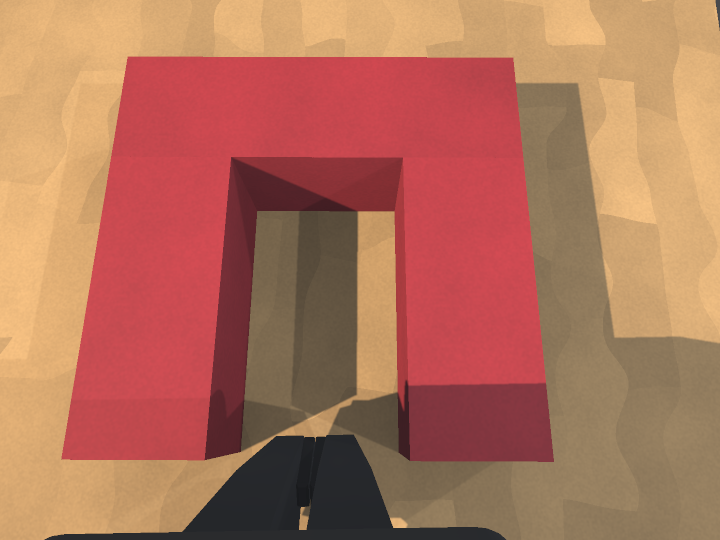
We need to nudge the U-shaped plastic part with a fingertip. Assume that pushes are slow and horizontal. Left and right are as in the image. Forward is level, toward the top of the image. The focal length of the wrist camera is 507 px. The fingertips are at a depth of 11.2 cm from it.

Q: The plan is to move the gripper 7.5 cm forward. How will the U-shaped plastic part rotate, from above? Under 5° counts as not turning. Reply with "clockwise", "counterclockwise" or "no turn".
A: no turn

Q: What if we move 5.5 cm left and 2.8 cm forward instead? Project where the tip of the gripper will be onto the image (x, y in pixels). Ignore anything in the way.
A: (88, 319)
